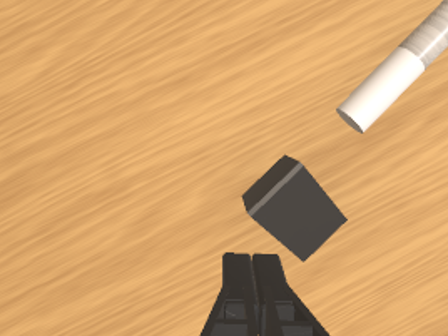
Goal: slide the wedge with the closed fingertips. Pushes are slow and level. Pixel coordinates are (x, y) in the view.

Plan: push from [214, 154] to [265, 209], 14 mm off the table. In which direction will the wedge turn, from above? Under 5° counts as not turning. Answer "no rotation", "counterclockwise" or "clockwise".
counterclockwise
